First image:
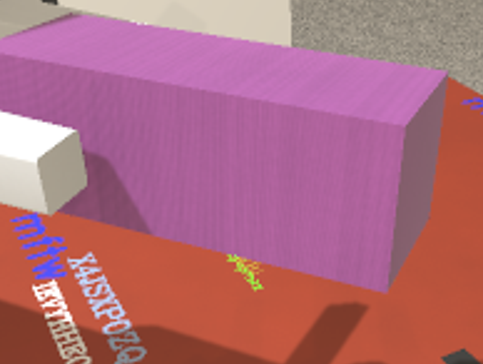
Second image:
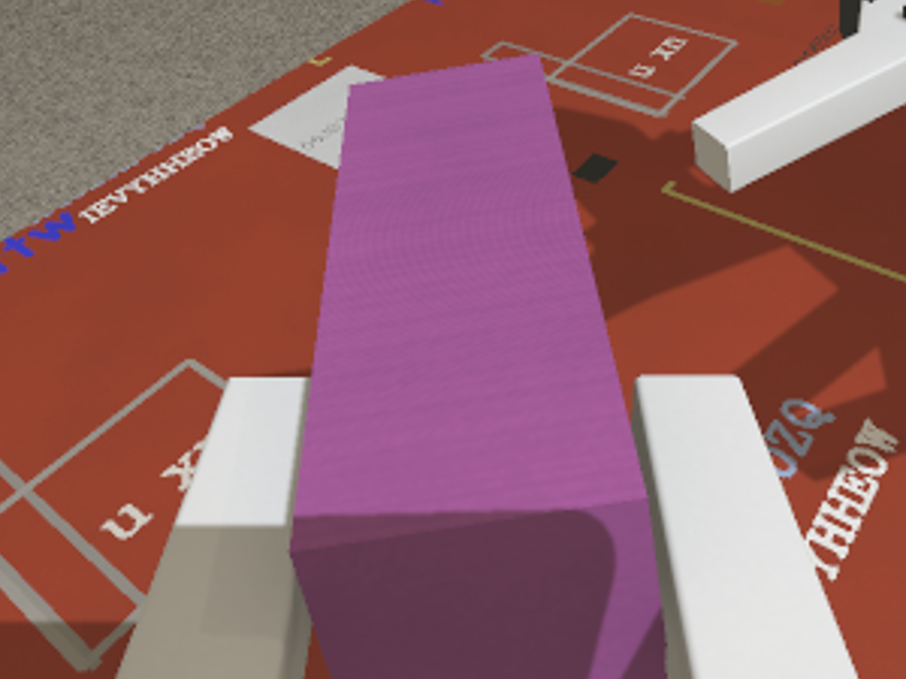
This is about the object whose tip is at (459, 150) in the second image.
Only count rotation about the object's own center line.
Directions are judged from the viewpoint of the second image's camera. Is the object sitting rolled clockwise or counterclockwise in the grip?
counterclockwise

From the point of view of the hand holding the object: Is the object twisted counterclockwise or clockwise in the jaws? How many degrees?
counterclockwise, 9°

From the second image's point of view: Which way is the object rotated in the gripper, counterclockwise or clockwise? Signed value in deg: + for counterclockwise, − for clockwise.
9
